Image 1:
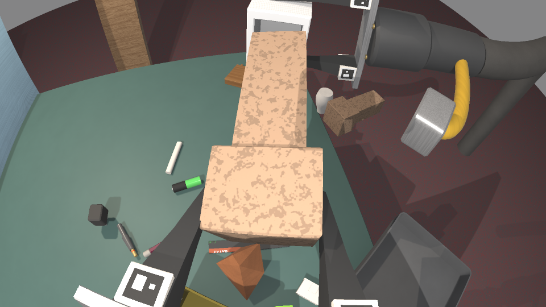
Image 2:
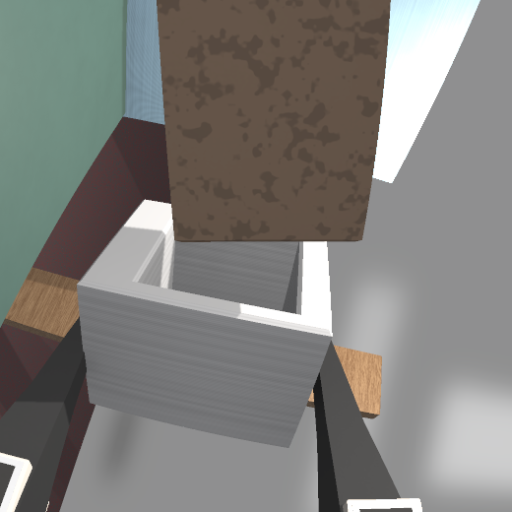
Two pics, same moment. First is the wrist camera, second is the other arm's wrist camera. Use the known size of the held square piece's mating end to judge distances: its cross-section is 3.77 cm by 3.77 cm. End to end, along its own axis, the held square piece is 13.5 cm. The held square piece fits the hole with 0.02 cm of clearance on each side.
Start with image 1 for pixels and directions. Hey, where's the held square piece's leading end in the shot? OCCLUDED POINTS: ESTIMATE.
[280, 49]
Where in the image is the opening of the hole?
[276, 42]
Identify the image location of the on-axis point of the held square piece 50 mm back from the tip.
[276, 102]
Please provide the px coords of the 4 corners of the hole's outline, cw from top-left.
[254, 19], [302, 26], [296, 62], [253, 56]
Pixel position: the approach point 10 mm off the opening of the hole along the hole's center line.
[274, 48]
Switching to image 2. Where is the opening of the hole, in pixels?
[228, 254]
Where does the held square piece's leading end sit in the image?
[263, 201]
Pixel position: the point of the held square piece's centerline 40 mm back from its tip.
[266, 26]
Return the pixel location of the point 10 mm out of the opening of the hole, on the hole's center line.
[233, 221]
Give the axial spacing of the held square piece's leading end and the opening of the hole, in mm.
19.4 mm
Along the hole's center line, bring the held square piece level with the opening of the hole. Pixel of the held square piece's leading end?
[251, 270]
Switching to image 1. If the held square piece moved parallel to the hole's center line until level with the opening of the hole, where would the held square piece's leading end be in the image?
[283, 36]
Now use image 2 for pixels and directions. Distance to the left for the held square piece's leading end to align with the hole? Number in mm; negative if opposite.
6.4
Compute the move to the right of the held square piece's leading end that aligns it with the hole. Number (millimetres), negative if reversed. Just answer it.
-6.4
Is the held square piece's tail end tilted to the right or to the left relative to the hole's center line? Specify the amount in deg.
left, 7.1°
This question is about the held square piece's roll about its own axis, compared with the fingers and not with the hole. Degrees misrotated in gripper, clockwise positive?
-8.9°
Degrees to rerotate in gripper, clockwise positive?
+8.9°
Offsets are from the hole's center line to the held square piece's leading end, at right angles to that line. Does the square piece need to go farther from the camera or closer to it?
Farther from the camera, by 5.7 mm.
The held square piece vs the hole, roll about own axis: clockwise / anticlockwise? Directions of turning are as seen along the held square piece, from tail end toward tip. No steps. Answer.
anticlockwise
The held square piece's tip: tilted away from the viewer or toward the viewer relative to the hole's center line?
away
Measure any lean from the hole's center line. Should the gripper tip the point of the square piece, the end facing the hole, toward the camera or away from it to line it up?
Toward the camera
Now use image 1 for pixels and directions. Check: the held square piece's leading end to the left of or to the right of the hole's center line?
right
